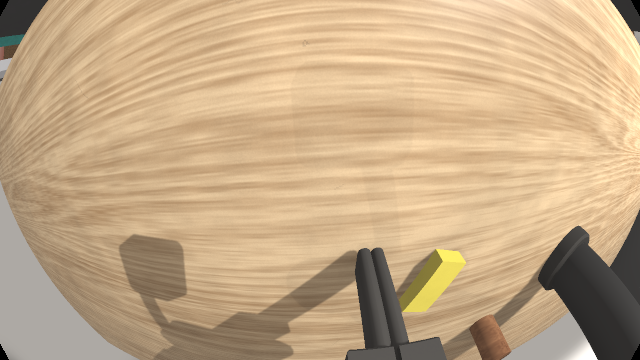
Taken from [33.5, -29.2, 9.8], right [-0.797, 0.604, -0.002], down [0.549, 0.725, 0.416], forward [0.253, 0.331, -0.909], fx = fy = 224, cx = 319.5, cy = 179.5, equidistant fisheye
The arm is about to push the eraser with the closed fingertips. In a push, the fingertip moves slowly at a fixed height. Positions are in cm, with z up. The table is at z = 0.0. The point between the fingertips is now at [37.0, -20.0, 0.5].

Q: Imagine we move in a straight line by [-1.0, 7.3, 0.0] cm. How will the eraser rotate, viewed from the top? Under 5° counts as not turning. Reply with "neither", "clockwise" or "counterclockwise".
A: counterclockwise

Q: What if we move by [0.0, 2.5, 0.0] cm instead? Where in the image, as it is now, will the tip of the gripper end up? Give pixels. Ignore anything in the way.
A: [386, 280]

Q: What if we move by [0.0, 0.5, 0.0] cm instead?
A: [372, 265]

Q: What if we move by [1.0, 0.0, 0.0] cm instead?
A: [353, 268]

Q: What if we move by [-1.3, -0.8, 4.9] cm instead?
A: [405, 317]
